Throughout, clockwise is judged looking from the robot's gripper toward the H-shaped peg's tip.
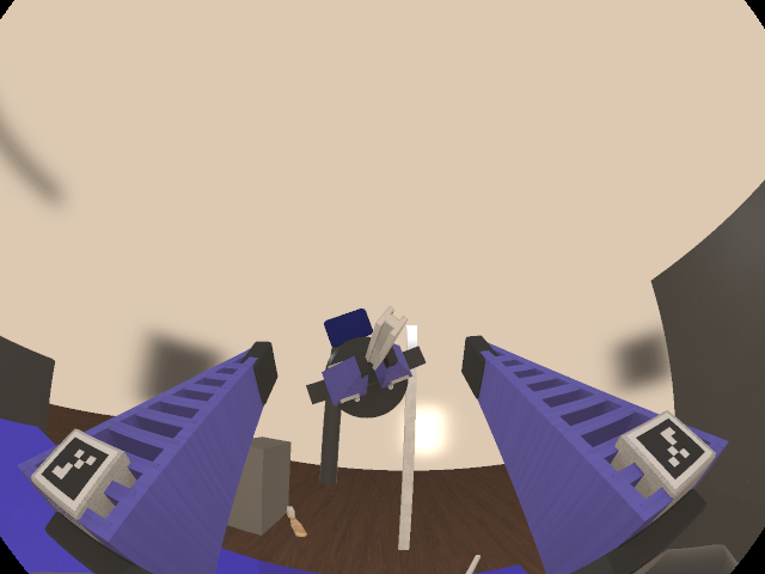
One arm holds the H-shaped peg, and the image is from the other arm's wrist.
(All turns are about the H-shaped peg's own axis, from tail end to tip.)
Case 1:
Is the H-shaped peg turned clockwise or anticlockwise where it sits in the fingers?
clockwise
